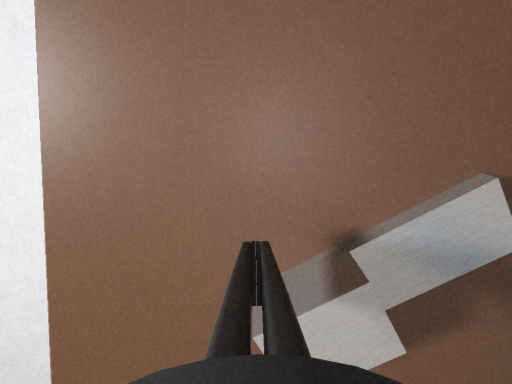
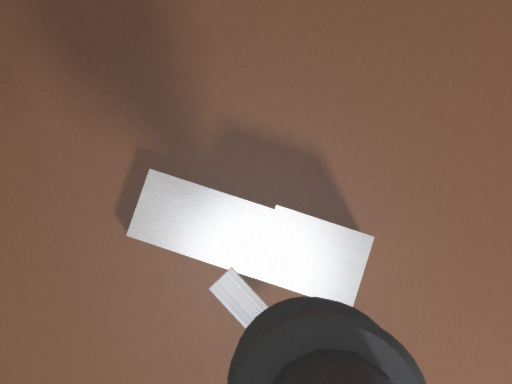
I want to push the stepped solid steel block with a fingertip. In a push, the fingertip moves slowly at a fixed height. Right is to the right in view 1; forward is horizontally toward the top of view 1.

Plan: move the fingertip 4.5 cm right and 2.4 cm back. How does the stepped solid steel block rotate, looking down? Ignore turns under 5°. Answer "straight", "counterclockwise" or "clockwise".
straight
